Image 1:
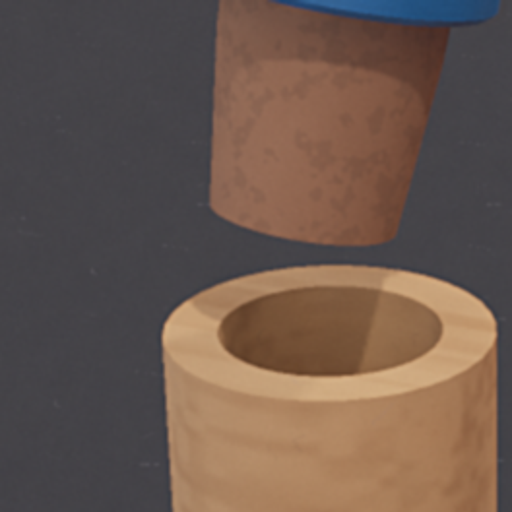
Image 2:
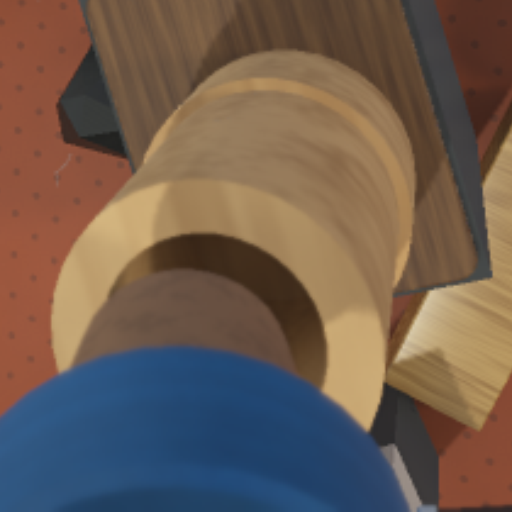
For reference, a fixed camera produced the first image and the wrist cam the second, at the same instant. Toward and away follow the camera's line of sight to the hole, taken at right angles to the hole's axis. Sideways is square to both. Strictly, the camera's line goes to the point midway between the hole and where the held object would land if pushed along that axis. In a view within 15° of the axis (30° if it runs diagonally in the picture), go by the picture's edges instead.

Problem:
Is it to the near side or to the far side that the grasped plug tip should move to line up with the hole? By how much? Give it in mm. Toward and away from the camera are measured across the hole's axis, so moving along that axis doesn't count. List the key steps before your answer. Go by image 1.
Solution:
Image 1: leading end at (303, 217), hole at (330, 329)
Image 2: leading end at (184, 370), hole at (211, 344)
Let g be the gap along the axis, d the offset away from image 1's camera, and s the offset to the right in image 1
s ≈ -3.0 mm
In image 1 it looks 14.4 mm out along the axis: 0.91 g + 0.41 d = 14.4
In image 2 it looks 3.7 mm out along the axis: 0.49 g - 0.81 d + 0.33 s = 3.7
Solving: g = 14.5 mm, d = 3.0 mm
Final answer: 3.0 mm to the near side

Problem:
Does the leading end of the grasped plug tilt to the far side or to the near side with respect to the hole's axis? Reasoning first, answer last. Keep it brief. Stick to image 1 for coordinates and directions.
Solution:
If it were straight, the grasped plug would be seen about 68° from end-on
It's seen about 76° from end-on
Its tail end leans 76 - 68 = 8° to the far side, so its leading end points to the near side
Final answer: near side

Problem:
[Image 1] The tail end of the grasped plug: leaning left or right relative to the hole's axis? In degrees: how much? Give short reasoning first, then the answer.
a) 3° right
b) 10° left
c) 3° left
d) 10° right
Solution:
Leading end at (303, 217)
20 mm back along its center line: (327, 65)
If it were straight, that would be at (298, 68)
The difference has a component of 29.1 px right
At about 8.06 px/mm, that's 29.1 / 8.06 = 3.6 mm
Its tail end leans asin(3.6 / 20) = 10° that way, so its leading end points left
Final answer: d
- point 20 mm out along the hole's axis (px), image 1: (326, 185)
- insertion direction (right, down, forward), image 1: [-0.04, 0.89, 0.45]
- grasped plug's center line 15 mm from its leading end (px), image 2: (181, 453)
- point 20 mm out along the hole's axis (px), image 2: (172, 432)
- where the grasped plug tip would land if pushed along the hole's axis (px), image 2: (211, 313)
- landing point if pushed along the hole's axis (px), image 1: (307, 321)
